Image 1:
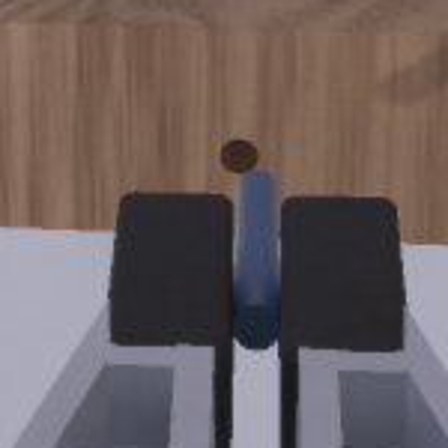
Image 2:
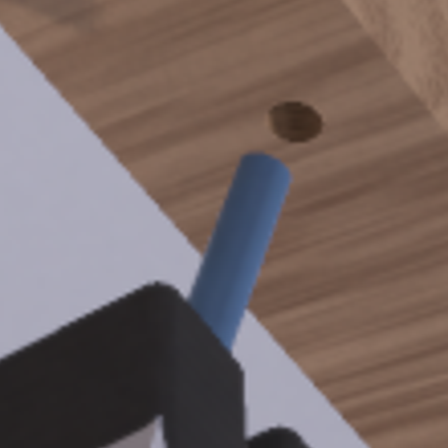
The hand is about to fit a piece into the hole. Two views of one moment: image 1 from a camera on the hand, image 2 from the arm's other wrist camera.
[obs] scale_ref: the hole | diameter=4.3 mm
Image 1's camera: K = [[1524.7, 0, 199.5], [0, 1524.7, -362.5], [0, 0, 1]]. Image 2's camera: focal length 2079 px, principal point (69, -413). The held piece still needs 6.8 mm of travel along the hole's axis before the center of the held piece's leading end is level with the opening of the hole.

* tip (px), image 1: (257, 188)
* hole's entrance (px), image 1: (239, 156)
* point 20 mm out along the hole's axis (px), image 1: (228, 268)
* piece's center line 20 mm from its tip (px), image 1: (256, 269)
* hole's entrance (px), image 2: (294, 122)
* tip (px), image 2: (264, 171)
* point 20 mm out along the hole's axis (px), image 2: (269, 333)
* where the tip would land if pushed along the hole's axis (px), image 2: (273, 104)
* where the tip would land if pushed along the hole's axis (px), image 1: (259, 153)

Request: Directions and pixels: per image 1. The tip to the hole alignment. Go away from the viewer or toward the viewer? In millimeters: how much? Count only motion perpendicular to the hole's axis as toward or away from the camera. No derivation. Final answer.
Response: 1 mm away

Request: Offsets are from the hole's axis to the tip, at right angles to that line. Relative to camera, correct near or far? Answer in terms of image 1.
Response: Far

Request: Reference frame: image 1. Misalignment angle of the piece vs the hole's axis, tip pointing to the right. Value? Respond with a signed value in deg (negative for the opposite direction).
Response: -1

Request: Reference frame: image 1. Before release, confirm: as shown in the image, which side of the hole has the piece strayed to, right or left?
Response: Right

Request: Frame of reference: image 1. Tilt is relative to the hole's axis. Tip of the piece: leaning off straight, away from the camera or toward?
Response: Away

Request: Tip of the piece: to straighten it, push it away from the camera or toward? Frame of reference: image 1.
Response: Toward

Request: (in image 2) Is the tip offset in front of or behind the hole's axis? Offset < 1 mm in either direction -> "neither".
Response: in front

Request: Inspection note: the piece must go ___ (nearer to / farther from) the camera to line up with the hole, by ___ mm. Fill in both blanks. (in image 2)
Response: Farther from, 1 mm

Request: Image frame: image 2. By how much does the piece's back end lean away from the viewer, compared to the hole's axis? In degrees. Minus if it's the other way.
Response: 5

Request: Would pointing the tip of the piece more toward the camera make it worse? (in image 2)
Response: Yes
